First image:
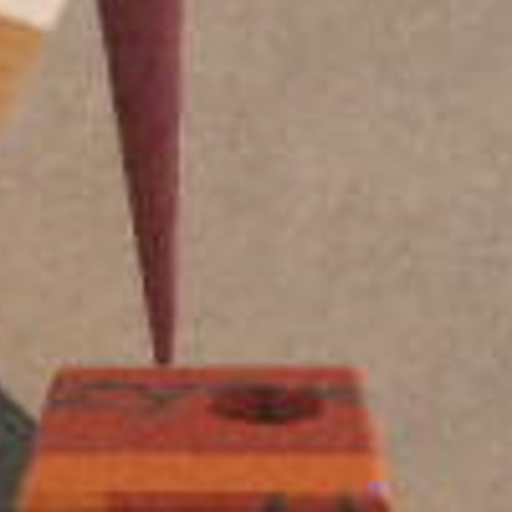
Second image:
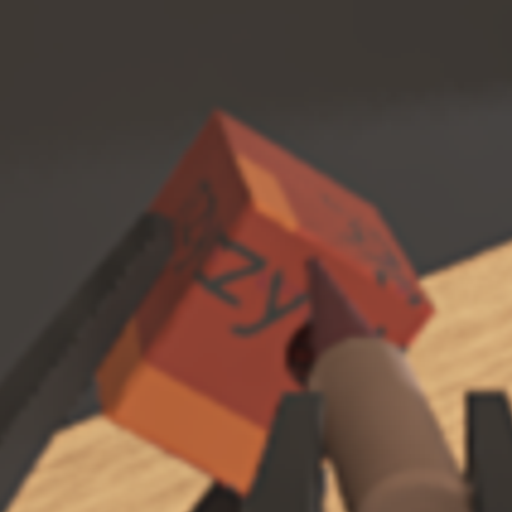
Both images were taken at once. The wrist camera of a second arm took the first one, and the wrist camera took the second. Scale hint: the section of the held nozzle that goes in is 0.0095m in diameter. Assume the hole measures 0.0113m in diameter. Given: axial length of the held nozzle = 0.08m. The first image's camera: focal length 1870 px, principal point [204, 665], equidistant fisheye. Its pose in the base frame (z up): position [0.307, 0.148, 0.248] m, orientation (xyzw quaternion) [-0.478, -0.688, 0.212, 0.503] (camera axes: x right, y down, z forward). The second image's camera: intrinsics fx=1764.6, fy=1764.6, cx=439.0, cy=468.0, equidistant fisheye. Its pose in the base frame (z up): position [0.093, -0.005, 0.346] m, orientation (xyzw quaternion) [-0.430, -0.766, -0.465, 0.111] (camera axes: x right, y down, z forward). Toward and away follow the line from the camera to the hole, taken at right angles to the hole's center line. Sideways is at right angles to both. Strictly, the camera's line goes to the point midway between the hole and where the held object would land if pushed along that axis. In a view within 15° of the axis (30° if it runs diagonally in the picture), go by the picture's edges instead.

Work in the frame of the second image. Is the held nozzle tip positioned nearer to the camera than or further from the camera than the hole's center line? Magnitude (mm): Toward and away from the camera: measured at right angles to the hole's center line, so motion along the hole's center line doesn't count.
13.3 mm nearer

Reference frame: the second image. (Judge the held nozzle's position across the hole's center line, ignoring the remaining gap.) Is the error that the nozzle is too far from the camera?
No

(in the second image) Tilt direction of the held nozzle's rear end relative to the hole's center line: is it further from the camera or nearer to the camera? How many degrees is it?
3° nearer

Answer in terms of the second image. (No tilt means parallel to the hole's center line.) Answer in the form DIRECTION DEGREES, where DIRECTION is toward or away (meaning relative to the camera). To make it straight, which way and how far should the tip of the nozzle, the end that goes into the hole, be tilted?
toward 3
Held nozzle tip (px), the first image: [164, 362]
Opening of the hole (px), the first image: [264, 404]
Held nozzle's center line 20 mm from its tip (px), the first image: [150, 159]
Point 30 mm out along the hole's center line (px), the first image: [267, 80]
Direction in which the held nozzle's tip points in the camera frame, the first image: [0.06, 0.90, 0.43]
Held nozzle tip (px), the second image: [312, 263]
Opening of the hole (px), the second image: [325, 355]
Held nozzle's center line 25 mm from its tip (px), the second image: [337, 326]
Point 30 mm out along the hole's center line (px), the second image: [367, 452]
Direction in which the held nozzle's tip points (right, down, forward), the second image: [-0.18, -0.40, 0.90]
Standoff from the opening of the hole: 1.0 mm
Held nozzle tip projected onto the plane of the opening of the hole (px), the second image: [311, 260]
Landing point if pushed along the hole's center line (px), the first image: [164, 372]

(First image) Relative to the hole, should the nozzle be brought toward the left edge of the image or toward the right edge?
It should be brought toward the right edge.

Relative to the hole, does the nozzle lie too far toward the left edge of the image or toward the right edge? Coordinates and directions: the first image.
It lies too far toward the left edge.
